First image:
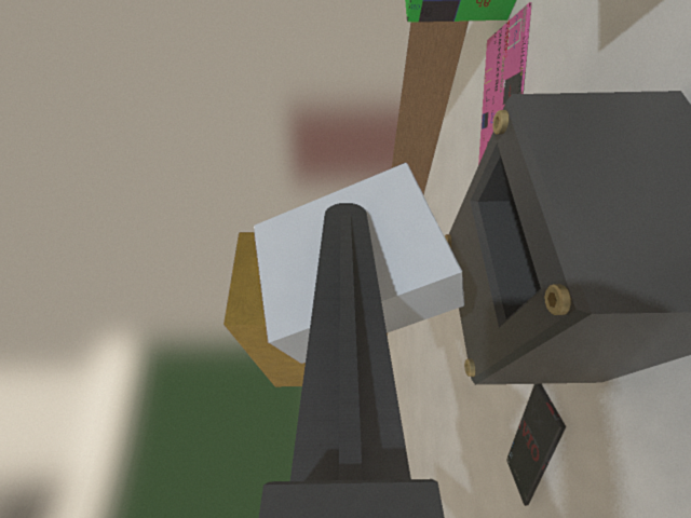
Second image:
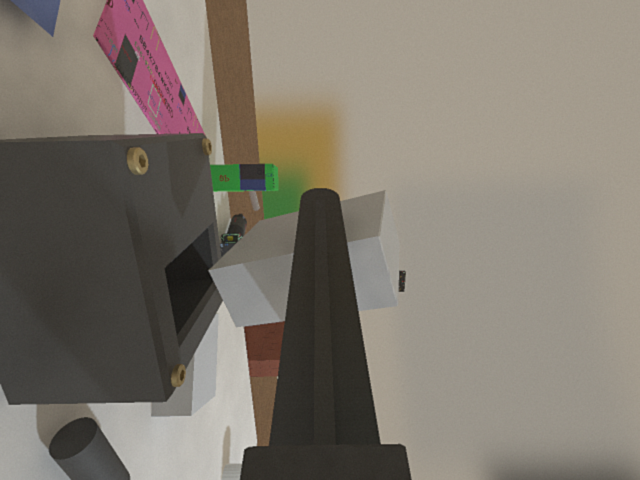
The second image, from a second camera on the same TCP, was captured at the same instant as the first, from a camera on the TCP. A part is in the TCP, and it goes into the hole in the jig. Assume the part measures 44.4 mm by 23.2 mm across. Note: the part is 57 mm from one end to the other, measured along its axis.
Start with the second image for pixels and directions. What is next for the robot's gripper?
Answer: Swing the part's back end 9° down in the image and 19° away from the camera, pivoting on its leading end. Twist it 4° clockwise, as seen from its back end. Move the part 2.8 mm down in the image and 1.9 mm towards the camera. Then slide it straight in.
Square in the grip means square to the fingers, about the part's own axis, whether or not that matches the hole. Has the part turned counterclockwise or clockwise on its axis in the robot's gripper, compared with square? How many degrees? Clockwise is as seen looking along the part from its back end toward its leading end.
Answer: Clockwise, 16°
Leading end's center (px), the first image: [435, 232]
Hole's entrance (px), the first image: [497, 235]
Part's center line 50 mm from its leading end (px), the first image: [294, 286]
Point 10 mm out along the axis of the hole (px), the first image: [466, 236]
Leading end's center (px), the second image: [248, 267]
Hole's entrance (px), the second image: [198, 275]
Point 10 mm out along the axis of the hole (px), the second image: [224, 275]
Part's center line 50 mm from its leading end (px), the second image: [372, 243]
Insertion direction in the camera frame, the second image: [-1.00, 0.02, 0.00]
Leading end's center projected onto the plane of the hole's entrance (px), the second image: [200, 268]
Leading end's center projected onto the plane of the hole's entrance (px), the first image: [494, 231]
